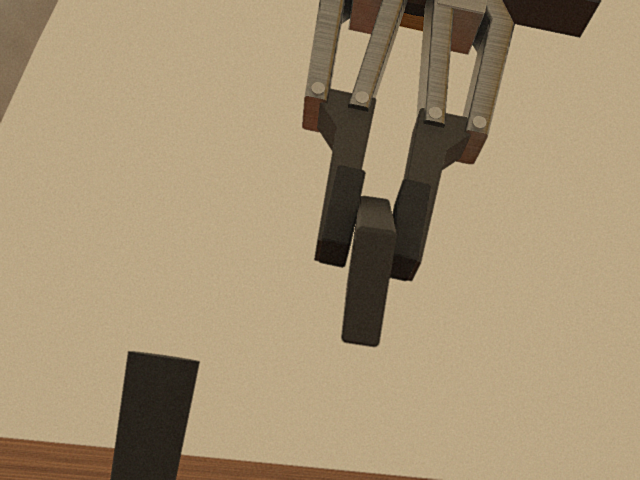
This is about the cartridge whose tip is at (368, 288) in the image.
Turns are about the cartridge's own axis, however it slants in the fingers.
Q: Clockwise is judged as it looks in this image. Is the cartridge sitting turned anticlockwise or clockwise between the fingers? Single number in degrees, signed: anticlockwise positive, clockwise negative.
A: 4
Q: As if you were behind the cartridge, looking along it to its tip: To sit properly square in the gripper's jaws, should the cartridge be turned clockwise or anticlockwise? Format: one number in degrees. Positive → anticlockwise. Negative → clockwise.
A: 4
